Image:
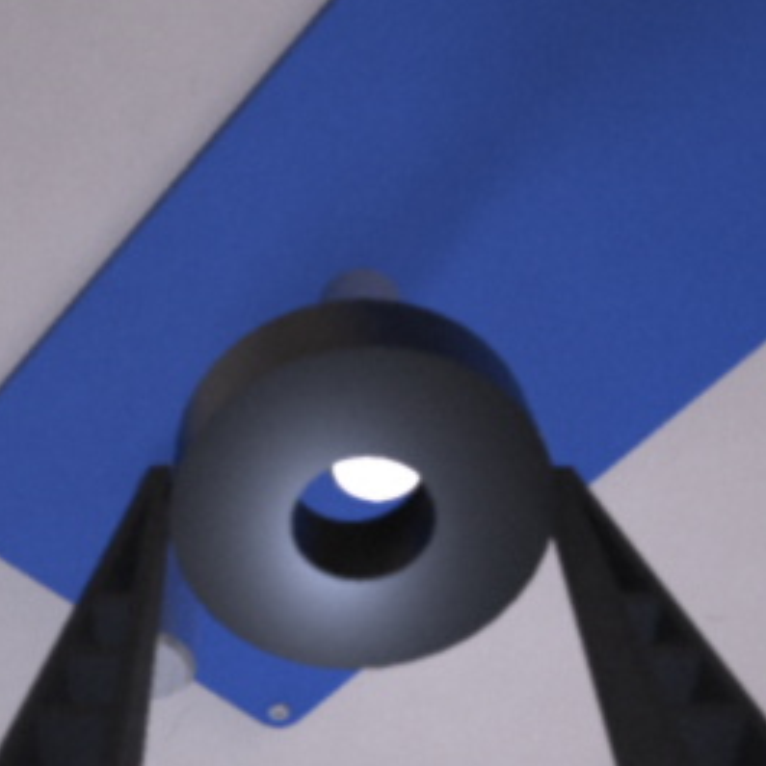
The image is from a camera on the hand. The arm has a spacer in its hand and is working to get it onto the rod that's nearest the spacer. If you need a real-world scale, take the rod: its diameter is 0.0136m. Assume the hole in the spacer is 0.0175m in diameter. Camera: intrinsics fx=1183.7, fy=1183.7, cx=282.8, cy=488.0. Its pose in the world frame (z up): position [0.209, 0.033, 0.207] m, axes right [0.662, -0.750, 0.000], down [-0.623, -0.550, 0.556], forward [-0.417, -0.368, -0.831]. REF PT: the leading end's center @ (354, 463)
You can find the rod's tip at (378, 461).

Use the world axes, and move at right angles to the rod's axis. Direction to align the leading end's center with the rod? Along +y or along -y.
-y
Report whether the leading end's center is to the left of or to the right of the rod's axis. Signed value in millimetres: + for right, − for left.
-3.2
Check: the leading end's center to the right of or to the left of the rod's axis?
left
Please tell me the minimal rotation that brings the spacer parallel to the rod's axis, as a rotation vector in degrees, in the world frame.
[-1, -2, 0]
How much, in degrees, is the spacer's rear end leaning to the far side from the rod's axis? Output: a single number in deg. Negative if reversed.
-0.9
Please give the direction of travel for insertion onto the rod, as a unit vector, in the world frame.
[0.00, 0.00, -1.00]
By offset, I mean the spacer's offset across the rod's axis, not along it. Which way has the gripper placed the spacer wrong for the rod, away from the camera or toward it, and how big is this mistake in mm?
Toward the camera, 0.7 mm.
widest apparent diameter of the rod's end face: 89 px
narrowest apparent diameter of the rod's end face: 74 px
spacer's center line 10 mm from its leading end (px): (360, 507)
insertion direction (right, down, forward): [0.00, -0.56, 0.83]
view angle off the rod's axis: 32.7°
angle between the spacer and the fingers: 2.1°
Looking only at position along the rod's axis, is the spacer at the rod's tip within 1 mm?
yes
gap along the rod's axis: 1.0 mm
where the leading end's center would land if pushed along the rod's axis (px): (353, 459)
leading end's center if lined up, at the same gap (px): (379, 465)
